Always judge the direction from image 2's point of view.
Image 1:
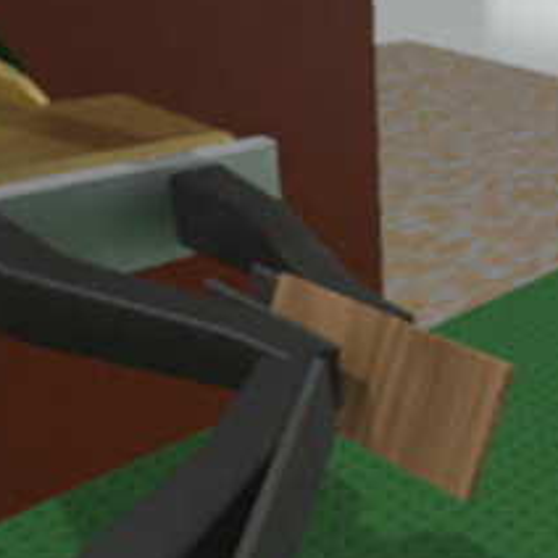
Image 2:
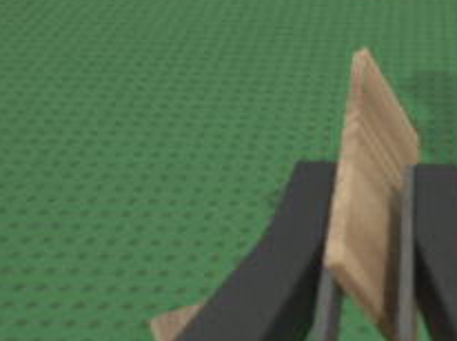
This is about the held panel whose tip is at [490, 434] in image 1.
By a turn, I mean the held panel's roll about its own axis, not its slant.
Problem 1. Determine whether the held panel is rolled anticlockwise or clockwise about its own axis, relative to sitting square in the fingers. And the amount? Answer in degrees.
Anticlockwise, 27 degrees
